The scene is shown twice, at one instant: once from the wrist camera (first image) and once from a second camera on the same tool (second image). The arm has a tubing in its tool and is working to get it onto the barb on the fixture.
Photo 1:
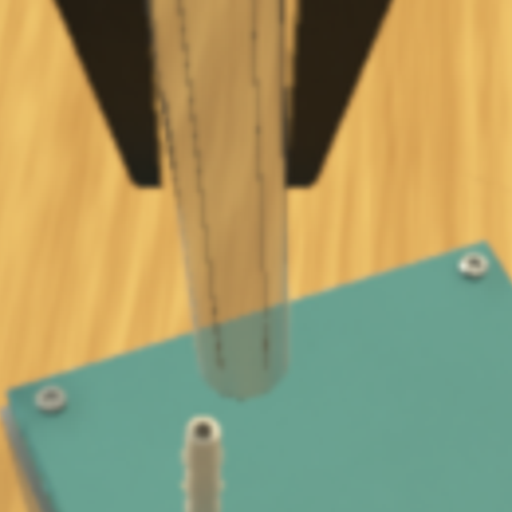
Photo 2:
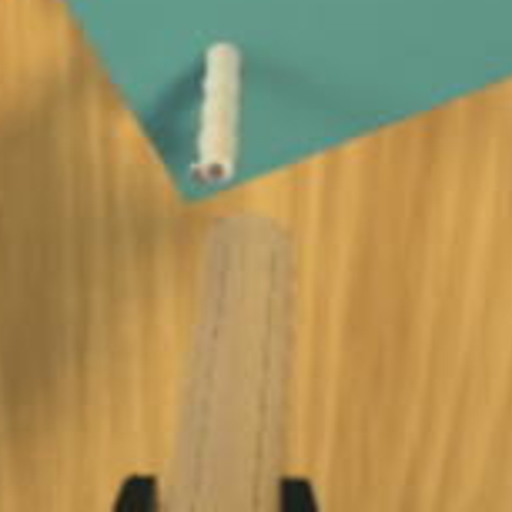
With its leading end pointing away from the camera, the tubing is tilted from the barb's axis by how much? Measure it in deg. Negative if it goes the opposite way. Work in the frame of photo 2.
-5
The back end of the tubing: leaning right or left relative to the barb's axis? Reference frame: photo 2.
left
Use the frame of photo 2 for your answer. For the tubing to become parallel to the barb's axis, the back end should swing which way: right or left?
right
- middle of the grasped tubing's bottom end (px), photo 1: (243, 361)
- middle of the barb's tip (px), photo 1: (203, 430)
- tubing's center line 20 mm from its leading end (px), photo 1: (232, 212)
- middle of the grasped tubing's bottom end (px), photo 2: (251, 244)
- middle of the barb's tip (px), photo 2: (216, 170)
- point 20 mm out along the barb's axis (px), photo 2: (207, 321)
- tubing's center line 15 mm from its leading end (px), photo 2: (236, 388)
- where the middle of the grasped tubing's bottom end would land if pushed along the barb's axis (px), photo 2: (251, 168)
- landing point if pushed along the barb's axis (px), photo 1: (240, 429)
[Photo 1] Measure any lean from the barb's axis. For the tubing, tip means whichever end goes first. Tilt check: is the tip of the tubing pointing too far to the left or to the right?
right
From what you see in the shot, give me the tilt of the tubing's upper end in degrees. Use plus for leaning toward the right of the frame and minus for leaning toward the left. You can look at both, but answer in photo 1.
-5°
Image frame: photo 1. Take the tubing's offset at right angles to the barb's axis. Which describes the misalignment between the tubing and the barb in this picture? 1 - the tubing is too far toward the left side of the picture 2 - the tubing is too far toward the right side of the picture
2
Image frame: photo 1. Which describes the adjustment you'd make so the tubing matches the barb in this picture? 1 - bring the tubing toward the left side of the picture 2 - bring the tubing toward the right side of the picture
1
